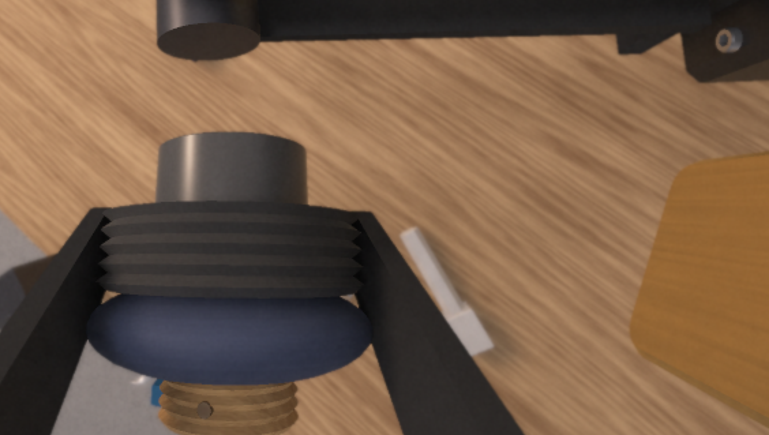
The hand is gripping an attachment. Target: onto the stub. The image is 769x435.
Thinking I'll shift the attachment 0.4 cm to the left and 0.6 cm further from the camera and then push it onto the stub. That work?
Not yet. That move goes the wrong way. Tilt the attachment's tail end 3.9 deg to the right and 6.6 deg further from the camera, pivoting on its leading end. Move the attachment 0.4 cm to the left and 0.6 cm nearer to the camera. Then push it straight on.

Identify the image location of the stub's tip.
(208, 43)

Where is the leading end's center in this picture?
(232, 152)

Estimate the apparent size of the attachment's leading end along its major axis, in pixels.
148

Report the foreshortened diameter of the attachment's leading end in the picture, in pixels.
36

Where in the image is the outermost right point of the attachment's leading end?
(305, 153)

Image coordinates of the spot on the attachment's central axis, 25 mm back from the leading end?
(230, 263)

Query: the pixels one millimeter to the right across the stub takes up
4.3

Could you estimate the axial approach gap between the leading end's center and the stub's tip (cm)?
2.5

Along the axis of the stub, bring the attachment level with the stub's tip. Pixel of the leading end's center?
(227, 52)

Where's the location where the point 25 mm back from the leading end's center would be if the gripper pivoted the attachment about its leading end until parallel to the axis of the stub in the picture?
(238, 262)

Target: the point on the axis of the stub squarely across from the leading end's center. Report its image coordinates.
(213, 149)
